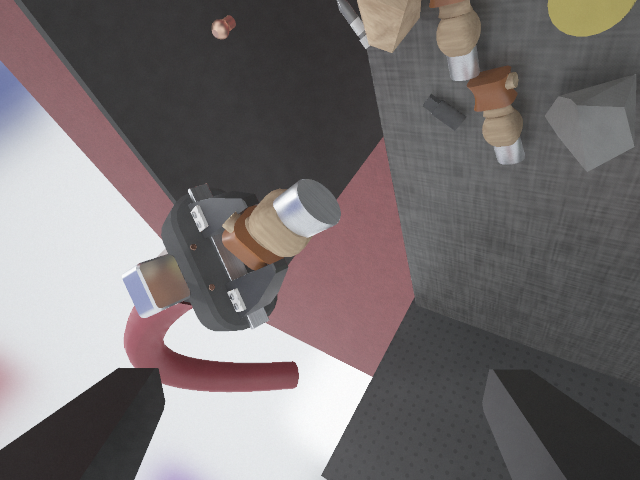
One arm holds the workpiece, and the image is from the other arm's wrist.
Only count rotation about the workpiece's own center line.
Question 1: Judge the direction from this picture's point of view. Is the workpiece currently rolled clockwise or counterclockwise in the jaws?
counterclockwise
